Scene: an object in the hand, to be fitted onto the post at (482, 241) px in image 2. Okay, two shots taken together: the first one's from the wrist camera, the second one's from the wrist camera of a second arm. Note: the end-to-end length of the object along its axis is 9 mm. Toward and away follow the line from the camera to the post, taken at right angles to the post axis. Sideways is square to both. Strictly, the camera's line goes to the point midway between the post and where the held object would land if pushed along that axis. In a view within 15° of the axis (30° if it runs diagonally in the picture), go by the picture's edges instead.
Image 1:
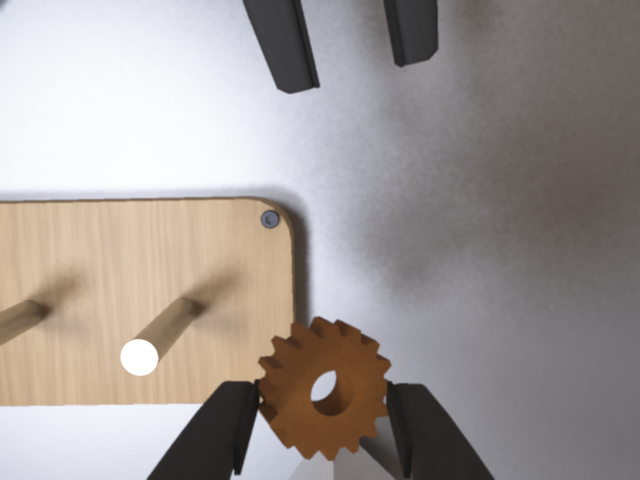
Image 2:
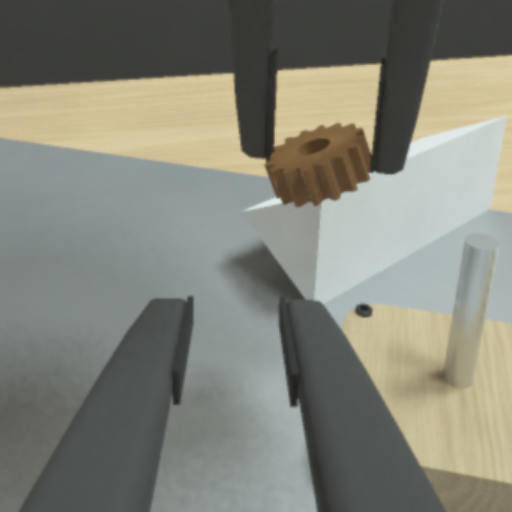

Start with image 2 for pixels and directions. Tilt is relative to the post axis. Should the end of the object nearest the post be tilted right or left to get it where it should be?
left
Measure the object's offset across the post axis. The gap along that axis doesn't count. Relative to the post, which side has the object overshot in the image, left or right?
Left
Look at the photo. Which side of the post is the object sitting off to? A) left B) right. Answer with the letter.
A
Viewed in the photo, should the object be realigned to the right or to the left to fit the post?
Right
